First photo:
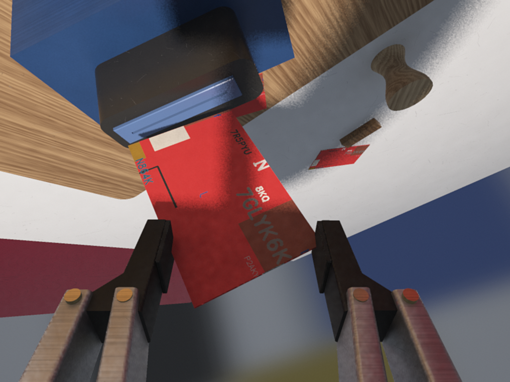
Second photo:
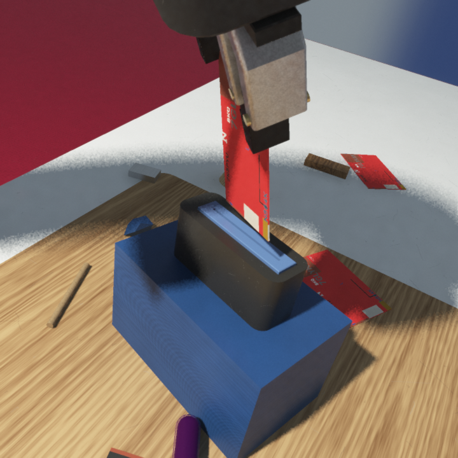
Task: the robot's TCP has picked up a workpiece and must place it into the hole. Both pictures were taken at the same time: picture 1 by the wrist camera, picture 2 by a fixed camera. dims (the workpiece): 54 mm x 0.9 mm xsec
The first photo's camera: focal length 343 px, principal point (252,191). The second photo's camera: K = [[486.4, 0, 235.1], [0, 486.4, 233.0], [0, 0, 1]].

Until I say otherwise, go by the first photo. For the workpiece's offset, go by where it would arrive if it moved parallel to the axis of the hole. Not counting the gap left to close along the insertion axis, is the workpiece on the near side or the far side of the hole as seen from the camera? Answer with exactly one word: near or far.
near
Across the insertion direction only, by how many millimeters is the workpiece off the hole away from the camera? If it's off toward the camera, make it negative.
-2 mm
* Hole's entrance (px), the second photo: (244,233)
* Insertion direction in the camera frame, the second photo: [-0.17, 0.79, 0.59]
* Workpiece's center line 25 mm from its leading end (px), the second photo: (244,177)
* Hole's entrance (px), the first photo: (178,113)
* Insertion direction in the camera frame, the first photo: [-0.27, -0.87, 0.41]
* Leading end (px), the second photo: (246,219)
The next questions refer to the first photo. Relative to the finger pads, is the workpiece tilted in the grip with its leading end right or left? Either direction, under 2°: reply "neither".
Left
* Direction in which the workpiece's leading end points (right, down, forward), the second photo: [0.04, 0.87, 0.50]
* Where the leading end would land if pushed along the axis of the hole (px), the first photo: (177,111)
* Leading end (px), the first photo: (181,127)
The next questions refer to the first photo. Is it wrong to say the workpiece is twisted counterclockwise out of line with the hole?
Yes
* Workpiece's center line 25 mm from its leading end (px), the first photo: (200,161)
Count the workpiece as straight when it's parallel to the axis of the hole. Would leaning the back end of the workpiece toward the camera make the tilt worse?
Yes
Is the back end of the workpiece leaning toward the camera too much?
Yes
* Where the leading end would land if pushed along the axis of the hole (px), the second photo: (242,233)
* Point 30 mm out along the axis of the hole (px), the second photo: (255,188)
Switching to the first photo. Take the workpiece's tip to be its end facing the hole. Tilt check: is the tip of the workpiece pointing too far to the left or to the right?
left
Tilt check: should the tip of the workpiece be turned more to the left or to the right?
right
